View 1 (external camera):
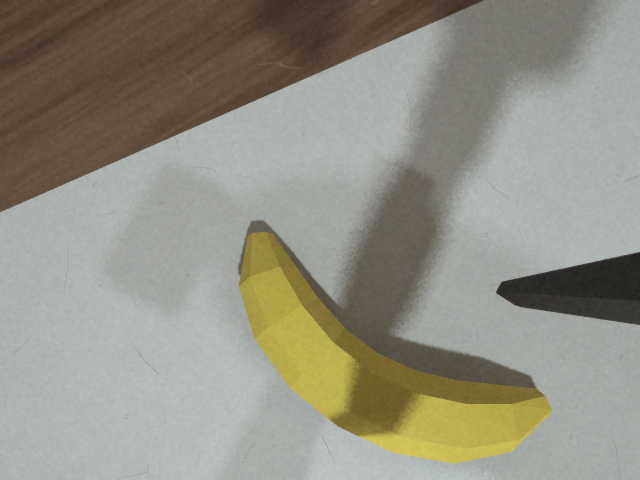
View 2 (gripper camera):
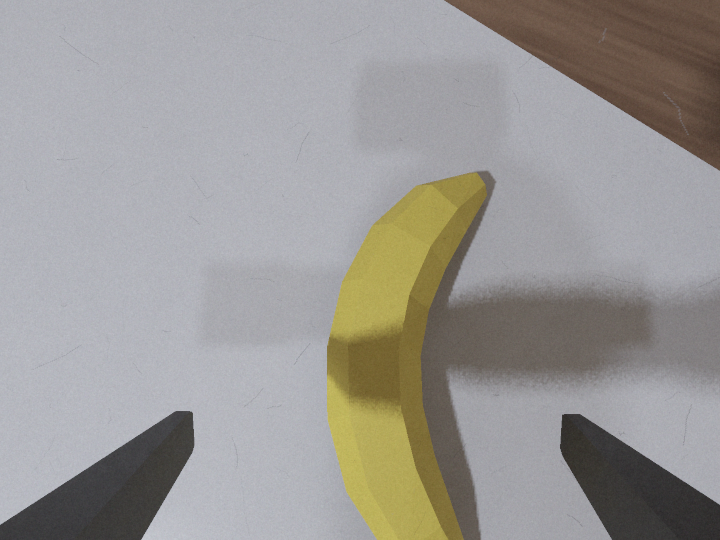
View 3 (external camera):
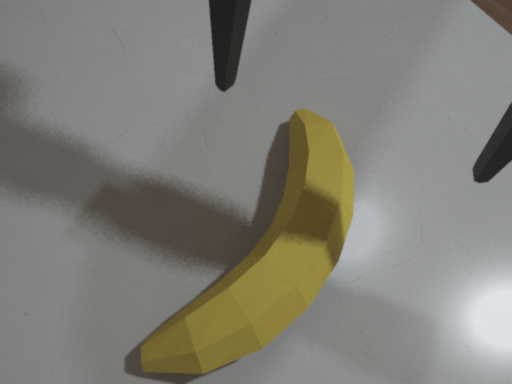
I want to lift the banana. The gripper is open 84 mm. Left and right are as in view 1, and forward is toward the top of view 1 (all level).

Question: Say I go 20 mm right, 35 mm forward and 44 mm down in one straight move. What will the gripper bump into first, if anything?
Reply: The banana
